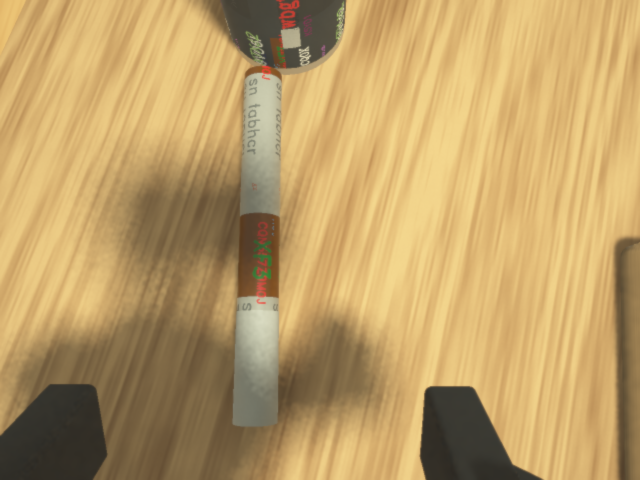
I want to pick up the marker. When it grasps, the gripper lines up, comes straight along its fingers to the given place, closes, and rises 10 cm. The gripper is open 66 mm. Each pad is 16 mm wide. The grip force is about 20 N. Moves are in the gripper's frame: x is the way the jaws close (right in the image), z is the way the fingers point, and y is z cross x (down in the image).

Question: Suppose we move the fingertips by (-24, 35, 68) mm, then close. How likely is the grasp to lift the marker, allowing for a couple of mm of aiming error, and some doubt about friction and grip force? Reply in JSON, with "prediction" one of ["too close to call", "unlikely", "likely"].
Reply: {"prediction": "likely"}

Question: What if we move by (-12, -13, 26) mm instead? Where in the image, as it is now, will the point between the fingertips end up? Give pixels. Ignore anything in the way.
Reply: (225, 310)

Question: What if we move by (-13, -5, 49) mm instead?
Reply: (239, 302)
